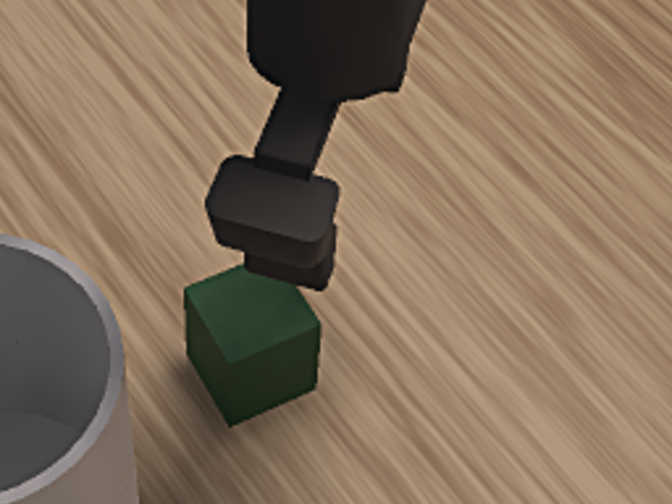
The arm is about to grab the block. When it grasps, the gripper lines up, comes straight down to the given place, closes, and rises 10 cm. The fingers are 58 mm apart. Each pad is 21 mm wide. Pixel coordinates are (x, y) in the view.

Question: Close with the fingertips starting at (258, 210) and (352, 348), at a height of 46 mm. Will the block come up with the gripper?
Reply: No
